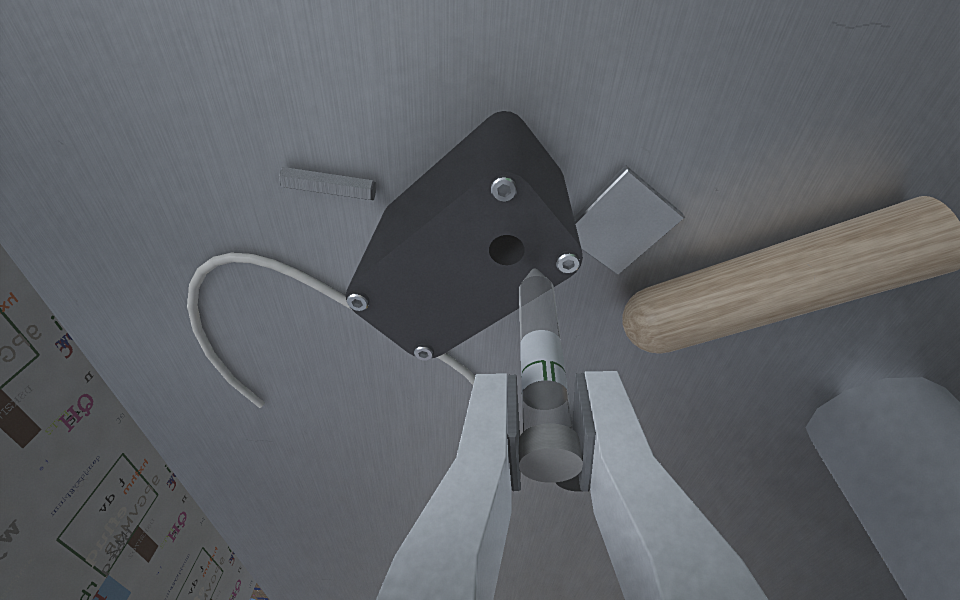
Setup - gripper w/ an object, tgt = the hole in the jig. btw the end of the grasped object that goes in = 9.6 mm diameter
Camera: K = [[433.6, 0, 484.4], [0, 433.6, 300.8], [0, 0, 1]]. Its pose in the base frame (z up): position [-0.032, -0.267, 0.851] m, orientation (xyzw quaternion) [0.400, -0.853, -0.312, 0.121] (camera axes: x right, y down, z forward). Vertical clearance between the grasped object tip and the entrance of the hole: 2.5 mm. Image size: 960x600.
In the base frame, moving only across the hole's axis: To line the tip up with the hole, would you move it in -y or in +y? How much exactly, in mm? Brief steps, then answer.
Move right ≈ -7.9 mm, along [-0.59, -0.81, 0.00]
Move away from the camera ≈ -6.2 mm, along [-0.81, 0.59, 0.00]
y: -7.9 × -0.81 + -6.2 × 0.59 = 2.7 mm
Answer: 2.7 mm +y
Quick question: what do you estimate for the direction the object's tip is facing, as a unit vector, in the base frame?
[0.00, 0.00, -1.00]
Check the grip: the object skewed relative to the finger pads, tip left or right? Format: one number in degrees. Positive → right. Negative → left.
0
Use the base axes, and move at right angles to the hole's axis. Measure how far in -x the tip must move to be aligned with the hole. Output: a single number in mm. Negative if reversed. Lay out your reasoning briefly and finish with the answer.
Move right ≈ -7.9 mm, along [-0.59, -0.81, 0.00]
Move away from the camera ≈ -6.2 mm, along [-0.81, 0.59, 0.00]
x: -7.9 × -0.59 + -6.2 × -0.81 = 9.7 mm
Answer: -9.7
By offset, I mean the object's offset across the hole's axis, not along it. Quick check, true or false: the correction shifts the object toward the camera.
True
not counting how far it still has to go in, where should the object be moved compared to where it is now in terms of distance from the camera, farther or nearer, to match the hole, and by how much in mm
nearer, 6.2 mm
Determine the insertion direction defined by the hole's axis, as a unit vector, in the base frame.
[0.00, 0.00, -1.00]
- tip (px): [534, 272]
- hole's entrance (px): [506, 250]
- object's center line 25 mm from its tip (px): [539, 330]
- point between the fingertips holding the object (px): [545, 402]
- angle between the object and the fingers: 3°
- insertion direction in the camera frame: [0.04, -0.63, 0.78]
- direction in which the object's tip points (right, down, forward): [0.04, -0.63, 0.78]
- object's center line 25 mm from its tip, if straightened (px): [539, 330]
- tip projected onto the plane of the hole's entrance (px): [534, 267]
